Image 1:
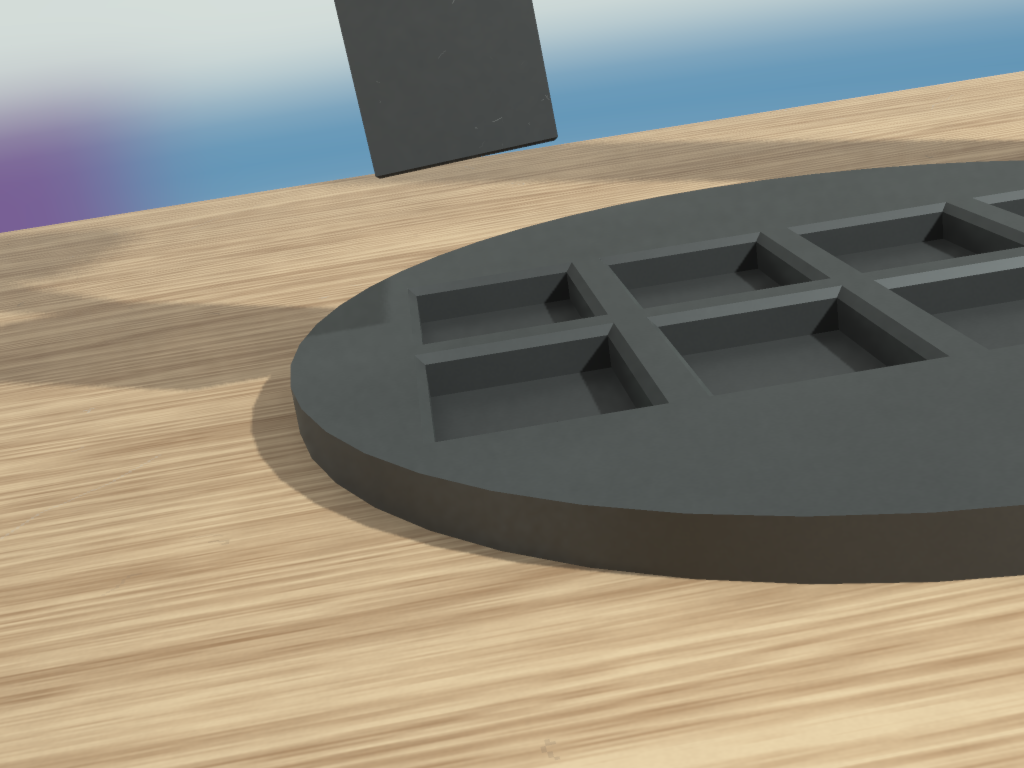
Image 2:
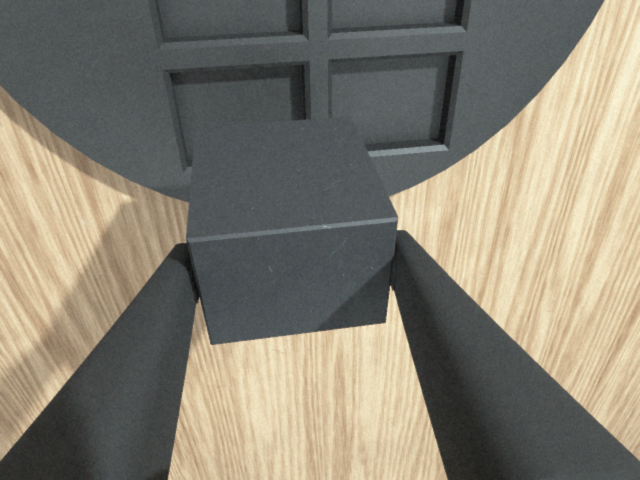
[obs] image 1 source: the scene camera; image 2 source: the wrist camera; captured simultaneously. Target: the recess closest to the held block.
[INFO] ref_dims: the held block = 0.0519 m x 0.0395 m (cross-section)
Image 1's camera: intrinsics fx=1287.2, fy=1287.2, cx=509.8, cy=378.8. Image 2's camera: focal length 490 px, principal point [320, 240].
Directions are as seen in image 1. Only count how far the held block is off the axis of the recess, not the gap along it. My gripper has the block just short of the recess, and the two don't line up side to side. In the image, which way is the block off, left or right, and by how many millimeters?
Left, 3.9 mm
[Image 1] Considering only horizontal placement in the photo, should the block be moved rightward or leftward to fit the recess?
It should be moved rightward.
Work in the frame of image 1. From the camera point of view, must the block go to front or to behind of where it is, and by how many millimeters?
To behind, 10.7 mm
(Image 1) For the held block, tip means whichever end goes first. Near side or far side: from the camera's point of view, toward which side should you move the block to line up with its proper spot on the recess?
Far side
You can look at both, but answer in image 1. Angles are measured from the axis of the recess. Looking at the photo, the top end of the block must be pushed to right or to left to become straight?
right
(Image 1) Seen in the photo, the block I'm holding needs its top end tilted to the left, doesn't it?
No
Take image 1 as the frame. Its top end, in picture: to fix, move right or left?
right
